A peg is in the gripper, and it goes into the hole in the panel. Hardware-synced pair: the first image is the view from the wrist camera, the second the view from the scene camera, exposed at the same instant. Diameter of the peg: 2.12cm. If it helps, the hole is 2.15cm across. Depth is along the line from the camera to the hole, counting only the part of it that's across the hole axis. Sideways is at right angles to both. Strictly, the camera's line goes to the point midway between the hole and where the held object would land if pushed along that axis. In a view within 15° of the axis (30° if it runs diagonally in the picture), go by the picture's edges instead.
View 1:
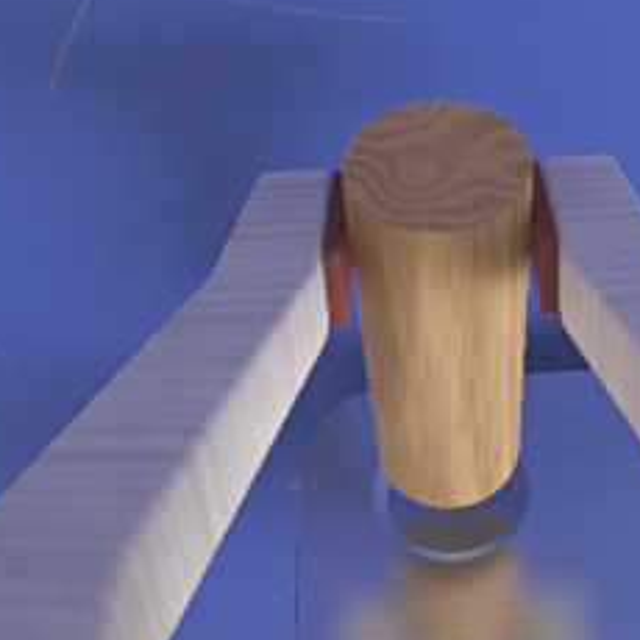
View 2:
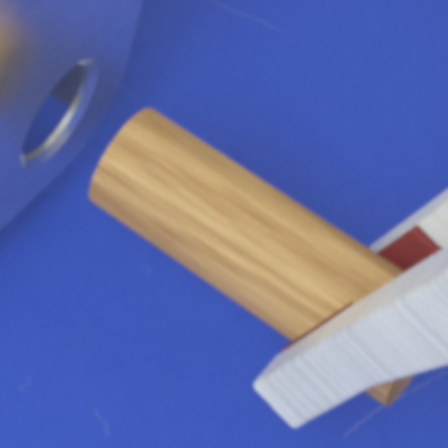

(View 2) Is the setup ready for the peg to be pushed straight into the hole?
Yes. It's lined up and straight, so slide it straight in.
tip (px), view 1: (448, 446)
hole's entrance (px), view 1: (451, 491)
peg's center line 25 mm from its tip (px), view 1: (444, 348)
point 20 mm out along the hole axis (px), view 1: (447, 425)
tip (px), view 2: (122, 155)
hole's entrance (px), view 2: (60, 114)
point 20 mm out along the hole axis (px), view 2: (149, 173)
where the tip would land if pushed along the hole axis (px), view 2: (60, 114)
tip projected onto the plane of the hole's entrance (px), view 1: (451, 491)
